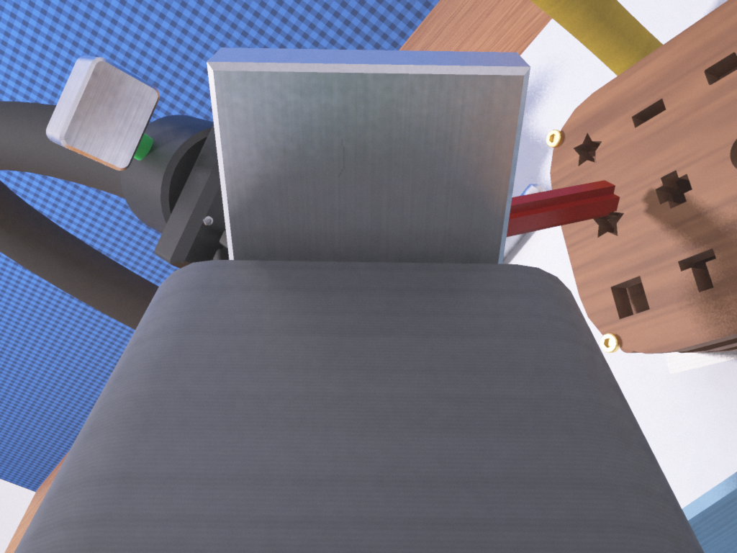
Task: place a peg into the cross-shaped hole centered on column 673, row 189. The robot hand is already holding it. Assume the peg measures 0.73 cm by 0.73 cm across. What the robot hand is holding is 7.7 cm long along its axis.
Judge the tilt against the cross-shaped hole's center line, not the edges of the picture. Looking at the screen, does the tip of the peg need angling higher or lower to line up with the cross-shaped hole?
Lower
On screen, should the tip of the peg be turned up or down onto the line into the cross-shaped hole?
down
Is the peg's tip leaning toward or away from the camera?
It's leaning toward the camera.
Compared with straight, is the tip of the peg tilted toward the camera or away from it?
The tip is tilted 8° toward the camera.
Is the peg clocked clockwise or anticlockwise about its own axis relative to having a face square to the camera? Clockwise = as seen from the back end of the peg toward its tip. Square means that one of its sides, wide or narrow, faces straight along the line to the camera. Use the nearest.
Clockwise
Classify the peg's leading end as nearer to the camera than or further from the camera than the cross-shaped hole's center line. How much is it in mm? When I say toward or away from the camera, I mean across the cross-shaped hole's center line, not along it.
Further, 8.1 mm
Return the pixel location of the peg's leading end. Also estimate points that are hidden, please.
[607, 197]
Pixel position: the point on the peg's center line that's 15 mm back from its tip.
[553, 208]
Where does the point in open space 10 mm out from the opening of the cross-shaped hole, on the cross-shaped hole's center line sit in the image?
[647, 183]
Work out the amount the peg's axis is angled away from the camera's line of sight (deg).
47°
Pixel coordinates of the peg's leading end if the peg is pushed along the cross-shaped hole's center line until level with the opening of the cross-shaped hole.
[635, 203]
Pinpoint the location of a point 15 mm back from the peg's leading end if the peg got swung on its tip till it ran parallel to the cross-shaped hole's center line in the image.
[564, 188]
